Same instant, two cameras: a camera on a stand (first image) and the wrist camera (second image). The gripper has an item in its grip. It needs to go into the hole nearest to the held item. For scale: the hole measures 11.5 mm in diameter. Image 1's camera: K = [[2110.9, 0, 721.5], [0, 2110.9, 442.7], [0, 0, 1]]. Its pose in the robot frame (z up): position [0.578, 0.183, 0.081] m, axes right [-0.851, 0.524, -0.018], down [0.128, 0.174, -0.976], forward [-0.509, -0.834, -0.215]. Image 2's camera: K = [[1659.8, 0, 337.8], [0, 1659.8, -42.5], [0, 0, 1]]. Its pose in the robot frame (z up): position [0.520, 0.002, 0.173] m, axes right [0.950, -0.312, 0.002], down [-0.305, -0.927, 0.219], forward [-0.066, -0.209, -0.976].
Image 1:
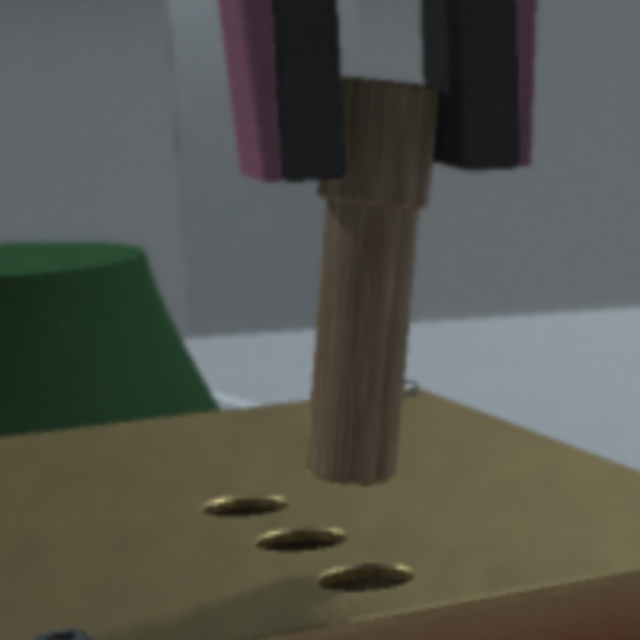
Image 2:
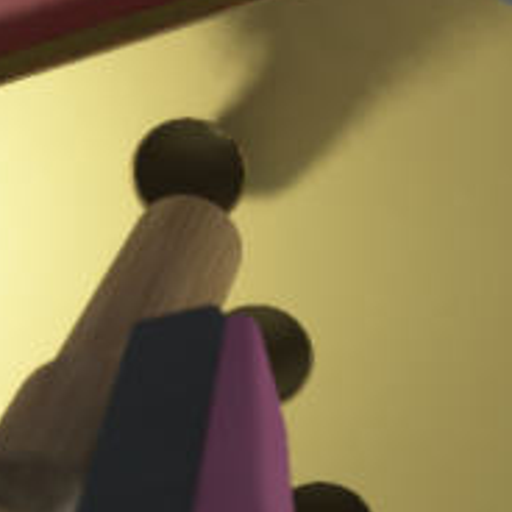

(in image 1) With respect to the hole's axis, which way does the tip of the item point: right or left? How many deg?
8° left
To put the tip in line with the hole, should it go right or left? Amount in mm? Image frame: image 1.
1.1 mm right
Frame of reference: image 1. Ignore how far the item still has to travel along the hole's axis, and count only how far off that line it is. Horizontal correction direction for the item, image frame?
right
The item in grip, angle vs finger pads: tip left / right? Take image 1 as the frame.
left
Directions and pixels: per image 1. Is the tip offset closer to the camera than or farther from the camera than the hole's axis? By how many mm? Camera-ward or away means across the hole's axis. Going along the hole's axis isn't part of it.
2.8 mm farther
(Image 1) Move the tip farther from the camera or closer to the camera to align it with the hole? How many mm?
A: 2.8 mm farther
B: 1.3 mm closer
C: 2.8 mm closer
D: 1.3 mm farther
C
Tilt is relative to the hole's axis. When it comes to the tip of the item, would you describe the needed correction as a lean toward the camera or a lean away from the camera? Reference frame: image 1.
Away
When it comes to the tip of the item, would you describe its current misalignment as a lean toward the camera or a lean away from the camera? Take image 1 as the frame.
Toward
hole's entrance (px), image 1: [365, 577]
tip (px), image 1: [350, 478]
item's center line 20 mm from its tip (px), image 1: [364, 313]
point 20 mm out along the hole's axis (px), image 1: [356, 414]
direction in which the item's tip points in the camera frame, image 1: [-0.10, 0.99, 0.14]
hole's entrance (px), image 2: [188, 174]
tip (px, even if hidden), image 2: [189, 243]
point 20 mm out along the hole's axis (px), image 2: [169, 249]
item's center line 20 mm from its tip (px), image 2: [137, 344]
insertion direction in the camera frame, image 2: [0.00, -0.22, 0.98]
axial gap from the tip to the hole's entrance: 11.6 mm
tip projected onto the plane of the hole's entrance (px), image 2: [198, 199]
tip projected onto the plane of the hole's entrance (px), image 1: [355, 571]
